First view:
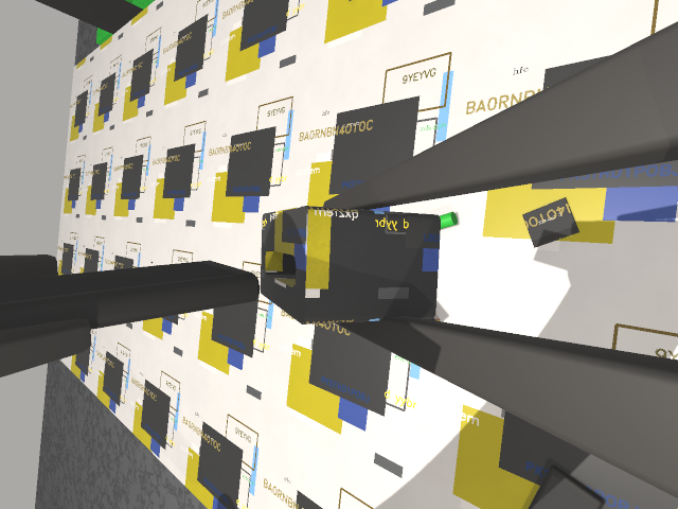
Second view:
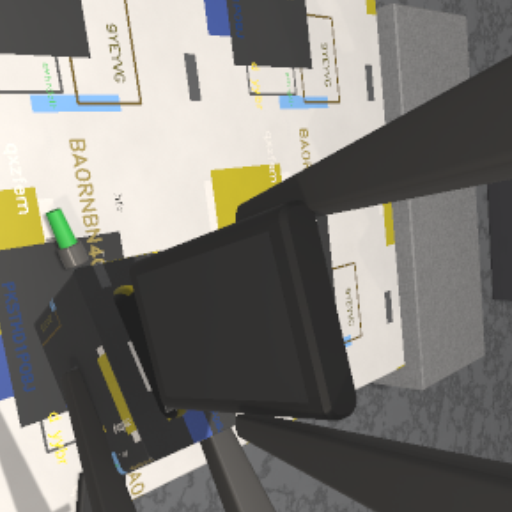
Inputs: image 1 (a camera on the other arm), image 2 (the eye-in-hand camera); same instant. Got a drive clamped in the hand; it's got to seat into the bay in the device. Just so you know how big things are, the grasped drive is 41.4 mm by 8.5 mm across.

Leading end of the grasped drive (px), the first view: (232, 278)
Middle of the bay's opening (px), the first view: (278, 266)
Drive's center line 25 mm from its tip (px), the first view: (149, 289)
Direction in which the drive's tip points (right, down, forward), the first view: [0.80, -0.10, 0.59]
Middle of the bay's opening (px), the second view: (150, 350)
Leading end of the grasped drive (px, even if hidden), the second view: (157, 334)
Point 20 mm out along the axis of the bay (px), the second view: (180, 327)
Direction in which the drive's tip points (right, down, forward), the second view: [-0.56, 0.07, 0.83]
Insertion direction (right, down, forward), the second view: [-0.54, 0.34, 0.77]
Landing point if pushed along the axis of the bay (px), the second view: (137, 351)
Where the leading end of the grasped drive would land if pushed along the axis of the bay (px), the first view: (277, 278)
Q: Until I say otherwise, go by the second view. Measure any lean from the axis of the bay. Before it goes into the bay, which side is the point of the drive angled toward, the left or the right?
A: It's angled toward the left.
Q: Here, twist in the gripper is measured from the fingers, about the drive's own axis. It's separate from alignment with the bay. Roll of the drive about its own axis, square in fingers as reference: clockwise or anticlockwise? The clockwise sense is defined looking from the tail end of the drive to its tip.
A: Anticlockwise
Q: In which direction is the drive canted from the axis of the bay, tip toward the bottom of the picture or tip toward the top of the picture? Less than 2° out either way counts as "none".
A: Up
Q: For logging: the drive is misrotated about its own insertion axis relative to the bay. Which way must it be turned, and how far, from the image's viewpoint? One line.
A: counterclockwise 2 degrees
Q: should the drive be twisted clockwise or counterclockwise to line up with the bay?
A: counterclockwise
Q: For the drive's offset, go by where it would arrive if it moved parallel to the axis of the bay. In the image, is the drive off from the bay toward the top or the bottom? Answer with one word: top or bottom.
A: bottom
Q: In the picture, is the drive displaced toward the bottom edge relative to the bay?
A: Yes
